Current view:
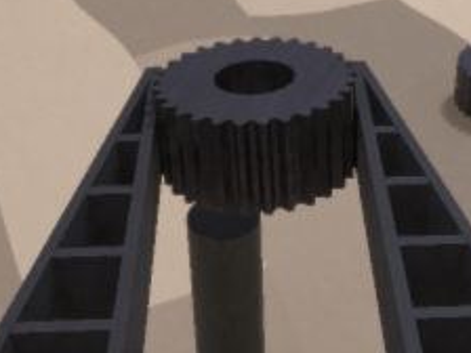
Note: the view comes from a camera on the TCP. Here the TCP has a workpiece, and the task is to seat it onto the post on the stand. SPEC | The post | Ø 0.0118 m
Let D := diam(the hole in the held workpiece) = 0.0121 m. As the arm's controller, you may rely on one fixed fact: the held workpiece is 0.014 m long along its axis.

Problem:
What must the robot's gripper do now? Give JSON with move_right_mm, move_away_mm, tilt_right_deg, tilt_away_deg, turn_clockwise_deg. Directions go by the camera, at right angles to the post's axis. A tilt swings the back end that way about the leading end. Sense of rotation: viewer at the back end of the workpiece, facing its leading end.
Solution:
{"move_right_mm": -6.0, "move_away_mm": 0.2, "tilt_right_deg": 2, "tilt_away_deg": -5, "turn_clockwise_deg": 0}
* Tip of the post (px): (223, 216)
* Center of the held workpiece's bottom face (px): (260, 162)
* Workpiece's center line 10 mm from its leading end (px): (256, 103)
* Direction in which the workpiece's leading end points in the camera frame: [0.05, 0.90, 0.43]
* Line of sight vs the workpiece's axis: 60.2 degrees
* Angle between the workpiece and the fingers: 95.0 degrees
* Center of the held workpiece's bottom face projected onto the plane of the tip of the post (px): (261, 215)
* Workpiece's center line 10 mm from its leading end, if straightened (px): (258, 106)
